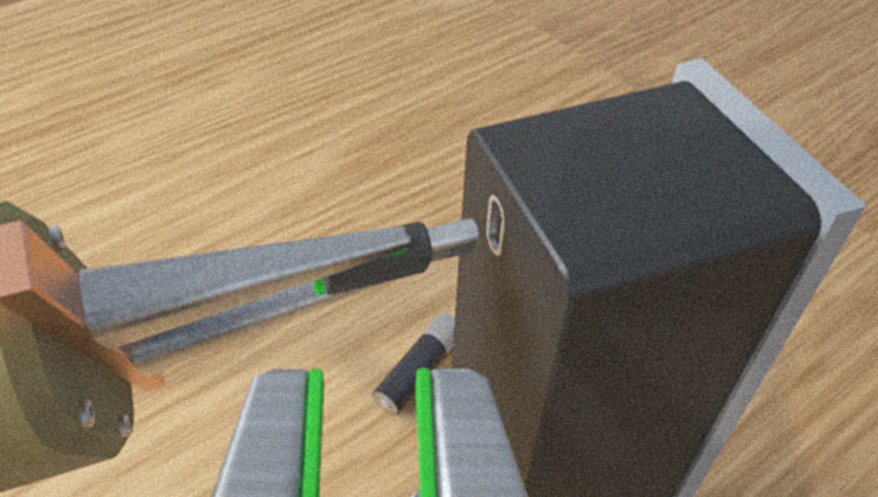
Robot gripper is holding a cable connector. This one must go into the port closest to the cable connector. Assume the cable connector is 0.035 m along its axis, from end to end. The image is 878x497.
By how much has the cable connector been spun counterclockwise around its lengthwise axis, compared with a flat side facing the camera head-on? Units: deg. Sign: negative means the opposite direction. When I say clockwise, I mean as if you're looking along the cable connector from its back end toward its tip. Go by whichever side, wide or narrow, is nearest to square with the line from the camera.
14
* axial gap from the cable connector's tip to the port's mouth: 7 mm
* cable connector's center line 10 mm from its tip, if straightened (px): (429, 246)
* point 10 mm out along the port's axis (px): (455, 236)
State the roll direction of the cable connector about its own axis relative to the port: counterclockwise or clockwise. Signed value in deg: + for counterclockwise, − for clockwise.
-26
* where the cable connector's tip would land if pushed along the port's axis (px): (496, 228)
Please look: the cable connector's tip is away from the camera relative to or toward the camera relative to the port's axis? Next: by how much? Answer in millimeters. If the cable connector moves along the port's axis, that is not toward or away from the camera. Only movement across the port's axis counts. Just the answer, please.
toward, 1 mm
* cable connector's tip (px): (470, 235)
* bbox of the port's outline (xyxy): [488, 199, 502, 251]
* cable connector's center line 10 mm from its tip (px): (429, 245)
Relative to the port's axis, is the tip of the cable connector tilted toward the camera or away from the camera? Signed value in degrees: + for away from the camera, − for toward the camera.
-1
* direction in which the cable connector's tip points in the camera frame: [0.96, -0.21, 0.18]
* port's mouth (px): (495, 226)
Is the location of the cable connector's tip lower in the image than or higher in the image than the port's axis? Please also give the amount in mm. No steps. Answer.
lower, 1 mm
